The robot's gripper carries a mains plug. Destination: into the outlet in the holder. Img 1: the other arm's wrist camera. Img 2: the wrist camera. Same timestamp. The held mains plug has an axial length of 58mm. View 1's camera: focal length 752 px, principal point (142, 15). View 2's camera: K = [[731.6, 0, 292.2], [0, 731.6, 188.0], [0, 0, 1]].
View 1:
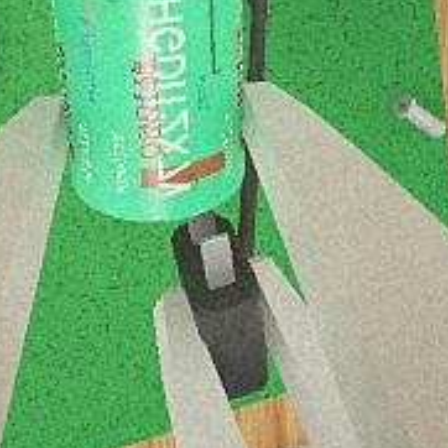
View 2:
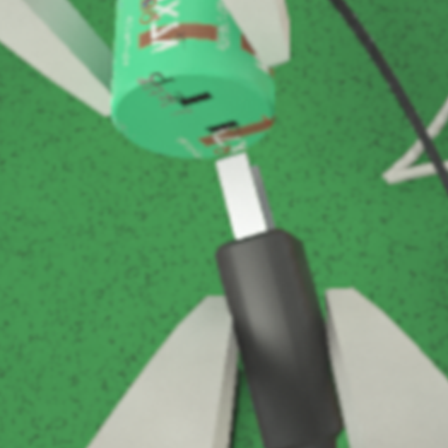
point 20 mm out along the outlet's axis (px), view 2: (210, 194)
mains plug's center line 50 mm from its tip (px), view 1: (225, 332)
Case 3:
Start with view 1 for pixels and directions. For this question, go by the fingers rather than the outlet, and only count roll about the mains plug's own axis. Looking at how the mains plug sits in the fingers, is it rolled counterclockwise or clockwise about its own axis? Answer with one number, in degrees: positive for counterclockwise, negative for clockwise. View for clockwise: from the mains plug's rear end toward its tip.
10
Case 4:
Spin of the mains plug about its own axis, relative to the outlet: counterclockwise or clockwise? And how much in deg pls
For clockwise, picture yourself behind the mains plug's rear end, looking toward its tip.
clockwise, 11 degrees
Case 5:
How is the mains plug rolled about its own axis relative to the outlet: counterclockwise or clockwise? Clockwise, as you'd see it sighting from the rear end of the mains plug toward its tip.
clockwise
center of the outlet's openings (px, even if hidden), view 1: (178, 173)
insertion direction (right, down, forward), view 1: [-0.06, -0.94, -0.35]
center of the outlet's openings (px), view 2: (209, 113)
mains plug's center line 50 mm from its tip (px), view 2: (300, 395)
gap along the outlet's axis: 12.7 mm
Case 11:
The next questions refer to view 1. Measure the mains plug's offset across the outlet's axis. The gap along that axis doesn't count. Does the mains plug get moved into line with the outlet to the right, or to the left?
left
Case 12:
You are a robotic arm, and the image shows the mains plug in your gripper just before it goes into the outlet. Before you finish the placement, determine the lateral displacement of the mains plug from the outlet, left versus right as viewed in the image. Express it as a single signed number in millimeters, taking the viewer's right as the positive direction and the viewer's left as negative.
+5.2 mm
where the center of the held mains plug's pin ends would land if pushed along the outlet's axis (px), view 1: (202, 165)
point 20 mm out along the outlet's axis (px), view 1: (182, 251)
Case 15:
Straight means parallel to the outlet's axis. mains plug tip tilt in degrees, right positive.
-5
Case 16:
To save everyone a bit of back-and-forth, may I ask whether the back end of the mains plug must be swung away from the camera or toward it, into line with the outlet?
Toward
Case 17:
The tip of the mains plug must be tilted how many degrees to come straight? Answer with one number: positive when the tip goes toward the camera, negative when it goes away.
-18°
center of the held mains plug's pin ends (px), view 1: (204, 214)
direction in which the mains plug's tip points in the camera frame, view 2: [-0.27, -0.94, 0.21]
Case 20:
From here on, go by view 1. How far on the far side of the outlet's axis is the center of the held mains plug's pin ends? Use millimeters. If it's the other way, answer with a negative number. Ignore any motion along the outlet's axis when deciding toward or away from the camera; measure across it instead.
2.9
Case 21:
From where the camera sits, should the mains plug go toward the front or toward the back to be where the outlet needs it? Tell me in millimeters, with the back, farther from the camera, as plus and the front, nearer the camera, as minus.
-2.9 mm
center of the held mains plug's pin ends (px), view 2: (238, 162)
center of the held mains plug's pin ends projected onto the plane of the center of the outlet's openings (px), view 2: (236, 113)
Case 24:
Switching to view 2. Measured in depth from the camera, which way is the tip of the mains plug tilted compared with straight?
Toward the camera
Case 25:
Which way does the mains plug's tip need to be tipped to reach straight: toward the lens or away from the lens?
Away from the lens, by 13°.
